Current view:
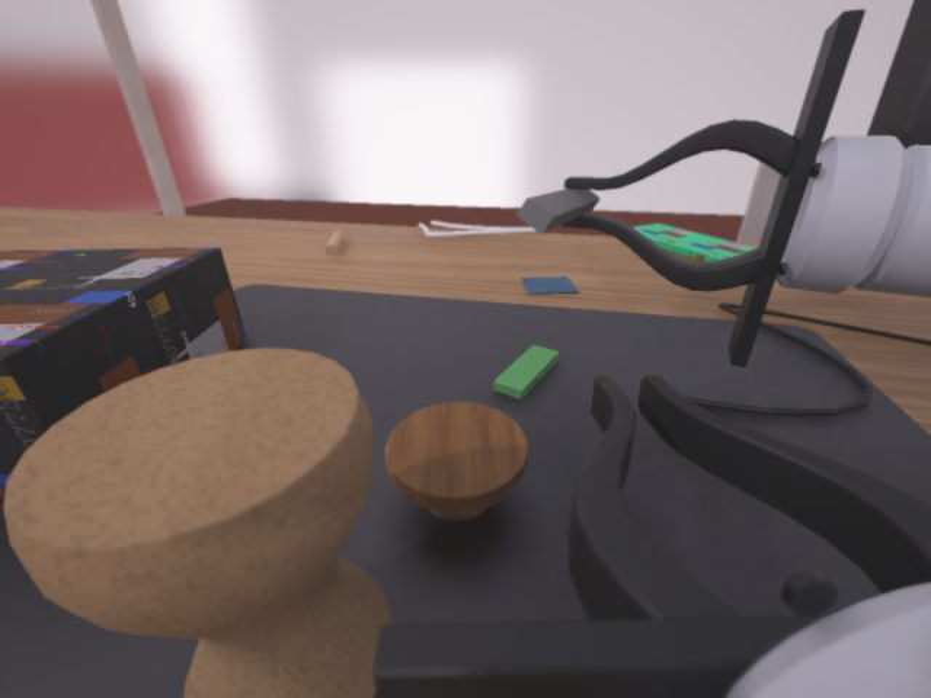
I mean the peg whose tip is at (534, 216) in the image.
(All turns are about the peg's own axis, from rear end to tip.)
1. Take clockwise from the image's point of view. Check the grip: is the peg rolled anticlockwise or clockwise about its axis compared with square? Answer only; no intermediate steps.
clockwise
